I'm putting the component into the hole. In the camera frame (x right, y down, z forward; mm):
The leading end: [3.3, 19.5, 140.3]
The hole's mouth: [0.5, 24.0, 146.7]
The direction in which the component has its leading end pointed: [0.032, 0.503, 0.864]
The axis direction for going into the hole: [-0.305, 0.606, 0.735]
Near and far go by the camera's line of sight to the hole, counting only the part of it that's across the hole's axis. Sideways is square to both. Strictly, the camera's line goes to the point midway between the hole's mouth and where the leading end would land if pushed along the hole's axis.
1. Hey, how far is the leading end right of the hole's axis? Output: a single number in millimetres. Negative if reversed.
0.5
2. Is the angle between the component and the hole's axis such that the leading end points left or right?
Right
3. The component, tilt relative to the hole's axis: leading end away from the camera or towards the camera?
Away
